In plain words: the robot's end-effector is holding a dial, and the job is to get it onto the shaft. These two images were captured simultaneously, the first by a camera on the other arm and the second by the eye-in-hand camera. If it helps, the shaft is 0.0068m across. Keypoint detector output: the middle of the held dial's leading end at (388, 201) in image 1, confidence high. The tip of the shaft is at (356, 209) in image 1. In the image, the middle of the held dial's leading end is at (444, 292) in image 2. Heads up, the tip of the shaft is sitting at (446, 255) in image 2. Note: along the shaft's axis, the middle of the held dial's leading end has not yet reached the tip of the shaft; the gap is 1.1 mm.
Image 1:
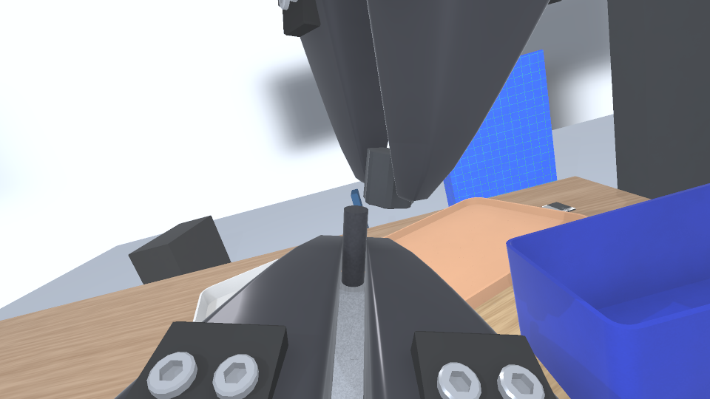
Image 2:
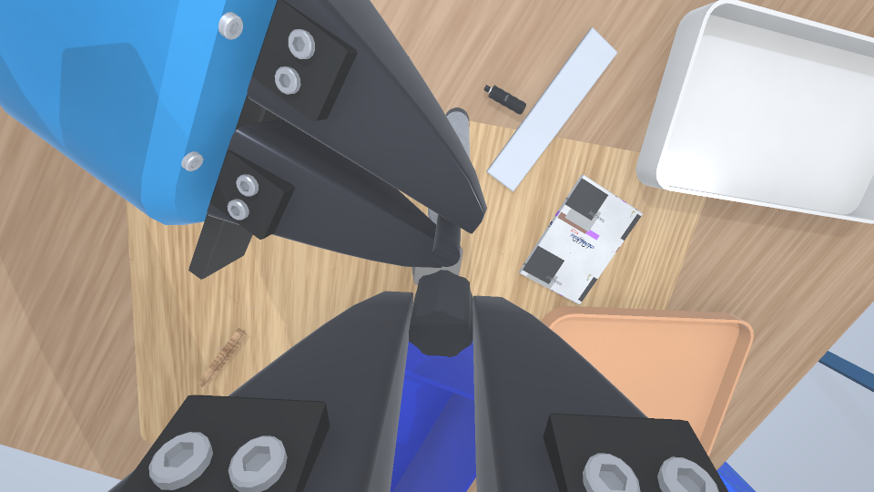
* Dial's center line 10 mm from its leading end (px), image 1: (391, 167)
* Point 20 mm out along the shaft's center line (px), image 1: (359, 136)
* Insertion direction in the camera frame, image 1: [-0.05, 0.96, 0.28]
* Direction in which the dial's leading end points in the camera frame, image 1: [-0.08, 0.96, 0.28]
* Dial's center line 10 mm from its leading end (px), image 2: (441, 320)
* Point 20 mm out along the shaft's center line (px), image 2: (441, 311)
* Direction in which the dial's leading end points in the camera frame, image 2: [0.07, -0.55, 0.83]
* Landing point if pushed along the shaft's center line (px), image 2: (444, 289)
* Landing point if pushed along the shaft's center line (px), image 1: (387, 204)

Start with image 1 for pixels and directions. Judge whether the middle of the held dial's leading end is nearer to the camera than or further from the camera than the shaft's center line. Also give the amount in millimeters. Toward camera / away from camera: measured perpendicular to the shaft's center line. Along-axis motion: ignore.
Further, 5.9 mm

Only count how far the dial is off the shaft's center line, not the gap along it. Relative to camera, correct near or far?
Near

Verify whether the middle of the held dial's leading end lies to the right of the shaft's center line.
Yes

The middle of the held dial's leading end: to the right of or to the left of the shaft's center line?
Right

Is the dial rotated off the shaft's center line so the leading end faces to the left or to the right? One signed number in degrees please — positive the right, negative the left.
-2

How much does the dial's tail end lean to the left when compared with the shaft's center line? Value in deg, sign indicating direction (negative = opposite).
-2

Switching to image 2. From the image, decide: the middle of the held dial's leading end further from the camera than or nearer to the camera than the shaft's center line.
Further

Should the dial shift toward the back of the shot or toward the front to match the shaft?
Toward the front

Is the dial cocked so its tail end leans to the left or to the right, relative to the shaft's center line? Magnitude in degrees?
Left, 1°
